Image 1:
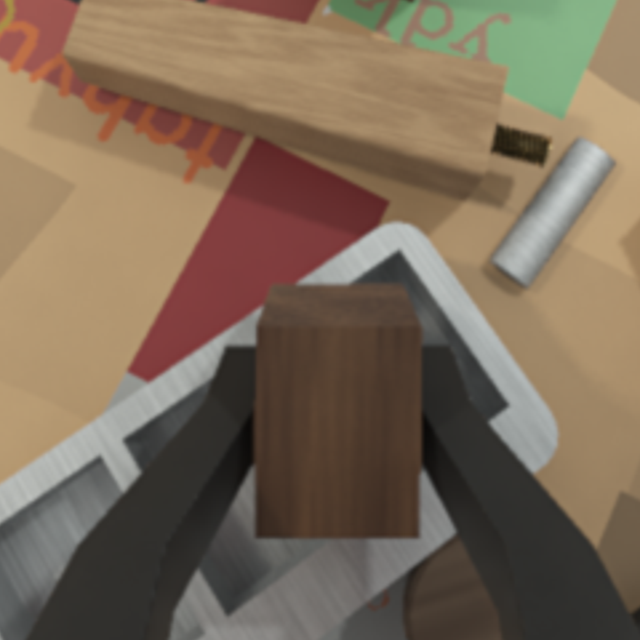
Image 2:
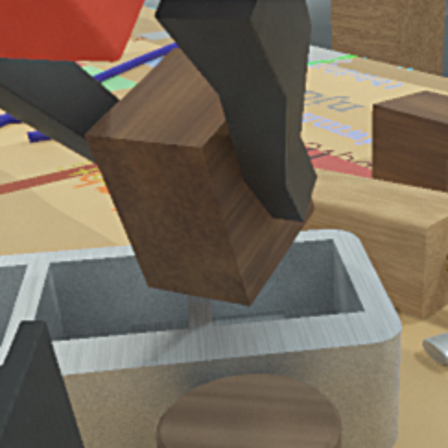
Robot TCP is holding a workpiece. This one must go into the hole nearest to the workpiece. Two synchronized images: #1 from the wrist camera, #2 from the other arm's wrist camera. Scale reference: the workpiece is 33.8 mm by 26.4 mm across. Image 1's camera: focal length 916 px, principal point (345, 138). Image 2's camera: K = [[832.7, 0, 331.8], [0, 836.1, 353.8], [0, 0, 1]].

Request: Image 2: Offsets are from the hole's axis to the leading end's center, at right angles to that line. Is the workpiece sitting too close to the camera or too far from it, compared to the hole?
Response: Too far

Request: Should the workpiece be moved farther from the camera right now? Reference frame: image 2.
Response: No

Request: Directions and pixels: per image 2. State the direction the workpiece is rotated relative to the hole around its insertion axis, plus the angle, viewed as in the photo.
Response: clockwise, 35°

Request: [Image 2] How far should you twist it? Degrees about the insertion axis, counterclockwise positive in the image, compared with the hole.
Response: +35

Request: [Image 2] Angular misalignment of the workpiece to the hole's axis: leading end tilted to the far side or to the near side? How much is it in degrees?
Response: far side, 14°

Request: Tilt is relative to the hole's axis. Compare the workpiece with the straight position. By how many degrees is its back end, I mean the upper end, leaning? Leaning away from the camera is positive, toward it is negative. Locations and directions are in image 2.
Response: -14°

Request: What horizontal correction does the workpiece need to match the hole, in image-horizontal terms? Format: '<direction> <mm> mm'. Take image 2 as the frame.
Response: right 10 mm

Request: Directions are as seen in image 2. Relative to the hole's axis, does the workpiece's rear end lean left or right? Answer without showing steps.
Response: left

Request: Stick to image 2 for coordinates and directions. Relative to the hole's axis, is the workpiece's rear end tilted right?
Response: no
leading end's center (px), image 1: (336, 367)
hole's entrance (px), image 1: (392, 369)
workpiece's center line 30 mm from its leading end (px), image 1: (337, 414)
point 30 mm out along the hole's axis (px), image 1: (406, 363)
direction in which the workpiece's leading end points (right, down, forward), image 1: [-0.01, -0.01, 1.00]
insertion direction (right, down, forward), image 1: [-0.04, 0.28, 0.96]
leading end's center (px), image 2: (233, 247)
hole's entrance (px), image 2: (279, 278)
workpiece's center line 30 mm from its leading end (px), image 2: (198, 133)
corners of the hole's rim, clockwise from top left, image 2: (204, 249), (333, 238), (365, 311), (213, 326)
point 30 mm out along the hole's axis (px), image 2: (272, 148)
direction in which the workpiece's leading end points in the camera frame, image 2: [0.15, 0.68, 0.71]
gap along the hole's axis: 5 mm
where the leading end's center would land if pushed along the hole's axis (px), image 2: (235, 269)
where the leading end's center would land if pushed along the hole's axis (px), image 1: (336, 368)
